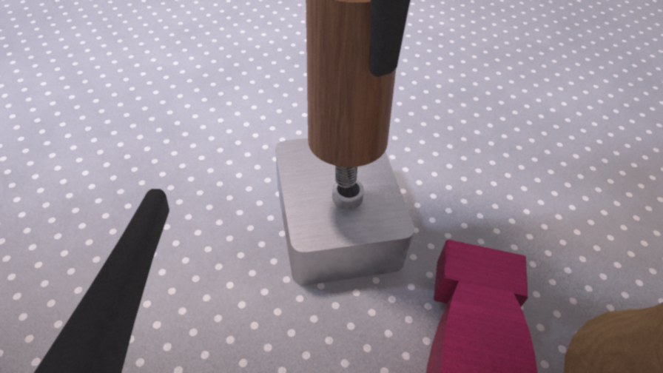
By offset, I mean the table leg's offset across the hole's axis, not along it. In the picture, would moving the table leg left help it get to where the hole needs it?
No
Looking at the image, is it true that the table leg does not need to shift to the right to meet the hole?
No
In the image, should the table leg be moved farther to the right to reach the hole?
Yes
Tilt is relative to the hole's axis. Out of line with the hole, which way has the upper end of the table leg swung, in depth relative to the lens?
Away from the lens
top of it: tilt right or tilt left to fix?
right
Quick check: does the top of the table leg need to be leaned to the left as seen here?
No.
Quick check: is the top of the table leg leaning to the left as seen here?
Yes.
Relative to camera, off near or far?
Near
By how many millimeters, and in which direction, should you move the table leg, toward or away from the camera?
4.9 mm away from the camera
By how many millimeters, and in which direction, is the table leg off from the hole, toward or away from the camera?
4.9 mm toward the camera
